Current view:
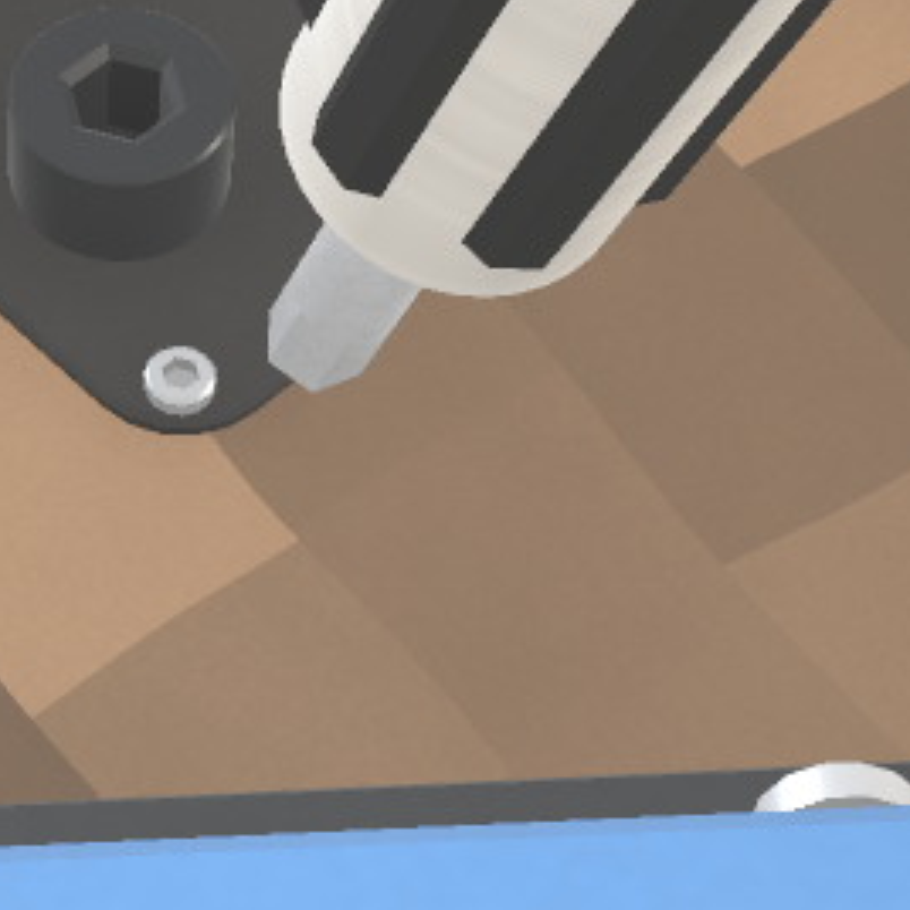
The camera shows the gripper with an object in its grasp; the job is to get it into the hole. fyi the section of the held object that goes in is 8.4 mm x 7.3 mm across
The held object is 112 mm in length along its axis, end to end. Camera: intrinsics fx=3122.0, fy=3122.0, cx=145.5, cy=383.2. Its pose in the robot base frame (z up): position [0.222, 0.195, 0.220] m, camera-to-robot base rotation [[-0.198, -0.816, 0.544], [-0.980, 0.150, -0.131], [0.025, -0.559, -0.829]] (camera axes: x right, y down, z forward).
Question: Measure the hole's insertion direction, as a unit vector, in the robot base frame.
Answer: [0.00, 0.00, -1.00]
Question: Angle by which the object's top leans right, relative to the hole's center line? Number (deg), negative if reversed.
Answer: 12
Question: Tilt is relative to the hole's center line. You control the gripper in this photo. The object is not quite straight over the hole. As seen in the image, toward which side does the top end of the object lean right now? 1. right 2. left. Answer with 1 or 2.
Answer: 1
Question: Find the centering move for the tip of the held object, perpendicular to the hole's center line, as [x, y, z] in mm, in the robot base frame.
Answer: [35.6, 7.6, 0.0]
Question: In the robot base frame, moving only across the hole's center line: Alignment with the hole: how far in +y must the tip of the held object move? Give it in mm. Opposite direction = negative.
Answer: 7.6
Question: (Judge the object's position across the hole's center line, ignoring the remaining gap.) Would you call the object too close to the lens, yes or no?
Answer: Yes
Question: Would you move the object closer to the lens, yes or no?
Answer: No
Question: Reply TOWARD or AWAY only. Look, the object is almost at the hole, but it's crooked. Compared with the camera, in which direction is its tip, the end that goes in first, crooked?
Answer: AWAY
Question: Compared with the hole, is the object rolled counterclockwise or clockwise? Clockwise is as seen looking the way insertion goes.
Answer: clockwise
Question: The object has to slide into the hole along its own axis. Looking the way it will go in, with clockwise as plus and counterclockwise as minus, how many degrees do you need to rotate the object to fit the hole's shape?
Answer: -15°
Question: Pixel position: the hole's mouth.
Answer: [122, 92]
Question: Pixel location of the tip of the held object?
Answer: [313, 345]
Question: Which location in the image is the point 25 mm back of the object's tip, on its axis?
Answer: [409, 201]
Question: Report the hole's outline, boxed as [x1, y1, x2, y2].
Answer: [72, 53, 172, 131]
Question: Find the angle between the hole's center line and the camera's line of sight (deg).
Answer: 39
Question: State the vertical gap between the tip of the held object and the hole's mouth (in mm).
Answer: 10.7
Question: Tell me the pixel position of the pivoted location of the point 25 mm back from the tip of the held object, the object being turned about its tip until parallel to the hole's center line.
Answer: [337, 141]
